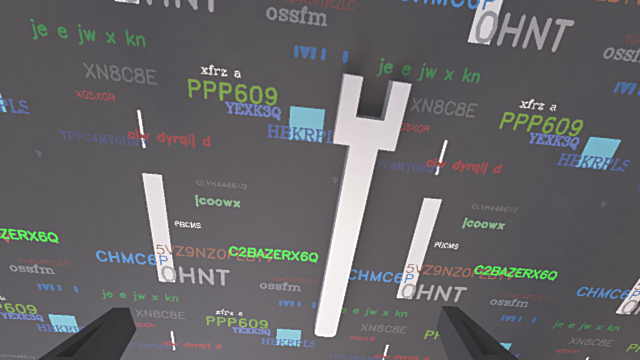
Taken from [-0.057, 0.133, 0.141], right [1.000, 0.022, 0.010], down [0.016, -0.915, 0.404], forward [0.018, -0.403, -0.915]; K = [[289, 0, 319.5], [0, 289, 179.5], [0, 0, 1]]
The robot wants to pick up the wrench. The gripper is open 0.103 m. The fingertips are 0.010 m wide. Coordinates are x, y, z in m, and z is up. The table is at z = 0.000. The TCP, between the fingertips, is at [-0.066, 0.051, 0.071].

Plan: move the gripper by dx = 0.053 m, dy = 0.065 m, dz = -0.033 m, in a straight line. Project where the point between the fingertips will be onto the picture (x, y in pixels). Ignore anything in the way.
[441, 106]

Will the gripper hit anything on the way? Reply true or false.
false
